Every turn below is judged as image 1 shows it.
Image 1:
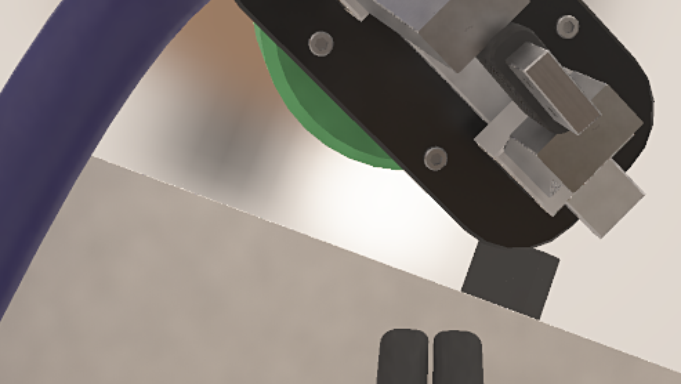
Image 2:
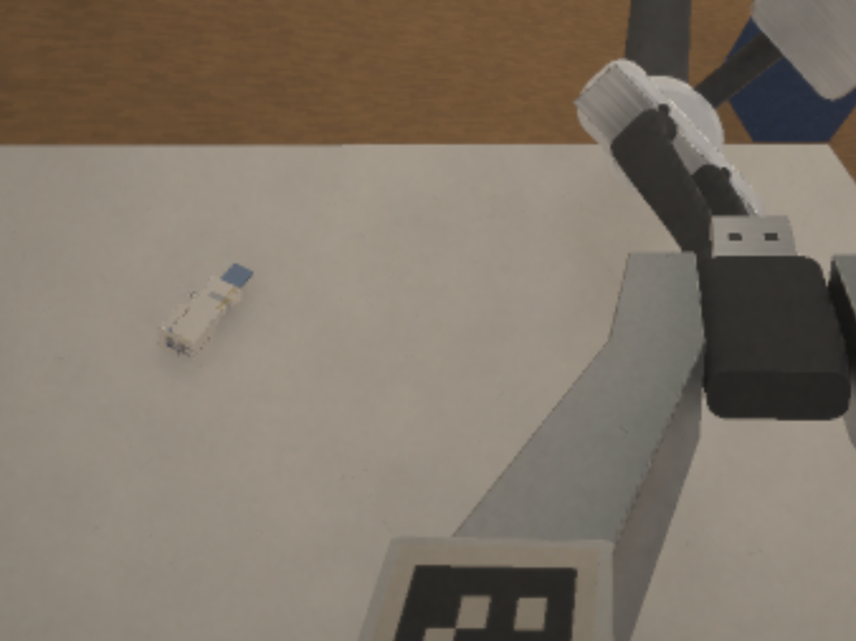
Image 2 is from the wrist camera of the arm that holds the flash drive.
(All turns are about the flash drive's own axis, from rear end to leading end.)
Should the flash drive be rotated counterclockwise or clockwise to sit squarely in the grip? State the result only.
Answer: Counterclockwise
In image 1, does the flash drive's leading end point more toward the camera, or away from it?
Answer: Toward
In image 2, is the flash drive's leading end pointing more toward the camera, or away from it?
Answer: Away
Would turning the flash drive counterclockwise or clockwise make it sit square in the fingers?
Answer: Counterclockwise
